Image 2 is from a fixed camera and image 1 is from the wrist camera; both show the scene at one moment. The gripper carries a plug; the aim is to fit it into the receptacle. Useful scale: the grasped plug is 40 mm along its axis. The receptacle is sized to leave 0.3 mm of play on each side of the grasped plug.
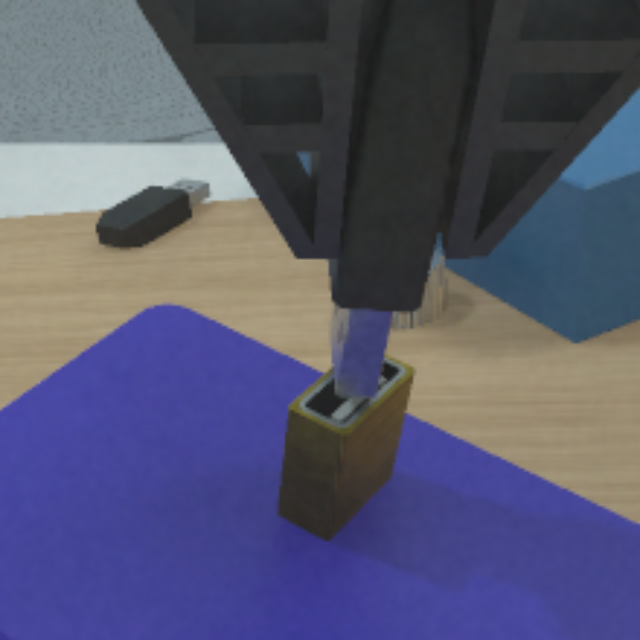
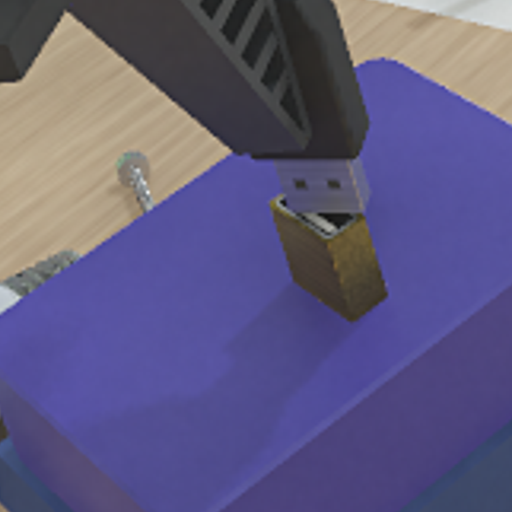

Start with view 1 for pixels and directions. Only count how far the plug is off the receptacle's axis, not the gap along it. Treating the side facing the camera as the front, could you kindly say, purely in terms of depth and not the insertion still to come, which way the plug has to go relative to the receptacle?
Toward the front
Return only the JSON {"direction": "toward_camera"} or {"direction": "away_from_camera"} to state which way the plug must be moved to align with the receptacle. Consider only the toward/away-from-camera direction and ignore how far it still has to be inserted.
{"direction": "toward_camera"}
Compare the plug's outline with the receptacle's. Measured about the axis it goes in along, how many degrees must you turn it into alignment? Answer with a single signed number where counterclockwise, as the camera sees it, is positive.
-36 degrees
